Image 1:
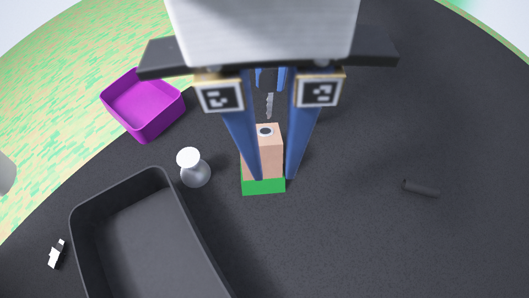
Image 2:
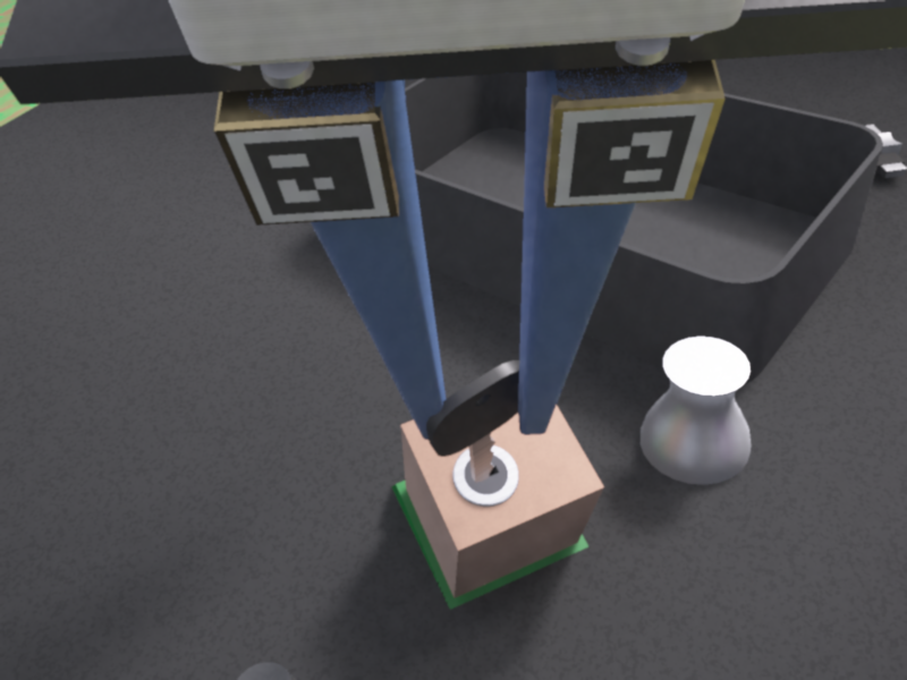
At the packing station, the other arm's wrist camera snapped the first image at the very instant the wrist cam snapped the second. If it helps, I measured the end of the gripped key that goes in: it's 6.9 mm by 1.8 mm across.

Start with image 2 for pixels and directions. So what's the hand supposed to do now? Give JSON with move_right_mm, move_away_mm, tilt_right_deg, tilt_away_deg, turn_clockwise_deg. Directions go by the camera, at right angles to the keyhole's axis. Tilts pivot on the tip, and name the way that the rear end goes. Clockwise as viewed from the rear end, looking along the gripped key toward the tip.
{"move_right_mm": 0.3, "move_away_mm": 6.4, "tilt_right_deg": 4, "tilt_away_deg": 5, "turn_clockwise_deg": 9}

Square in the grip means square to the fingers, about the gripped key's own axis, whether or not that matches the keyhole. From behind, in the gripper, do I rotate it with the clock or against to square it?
with

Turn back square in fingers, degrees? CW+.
+31°
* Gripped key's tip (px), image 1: (267,118)
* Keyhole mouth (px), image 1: (265,130)
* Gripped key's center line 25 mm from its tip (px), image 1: (269,98)
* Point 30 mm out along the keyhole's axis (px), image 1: (264,107)
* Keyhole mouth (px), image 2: (486,473)
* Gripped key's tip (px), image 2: (484,476)
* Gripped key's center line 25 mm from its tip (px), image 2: (482,443)
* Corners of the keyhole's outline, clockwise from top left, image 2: (472,475), (495,465), (499,472), (476,482)
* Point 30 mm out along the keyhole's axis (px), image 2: (492,428)
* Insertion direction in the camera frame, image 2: [-0.02, 0.54, 0.84]
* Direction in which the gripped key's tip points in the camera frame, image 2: [0.05, 0.48, 0.88]
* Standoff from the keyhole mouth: 13.0 mm
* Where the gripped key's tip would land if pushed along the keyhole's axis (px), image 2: (482,494)
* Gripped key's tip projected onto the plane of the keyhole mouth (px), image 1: (268,128)
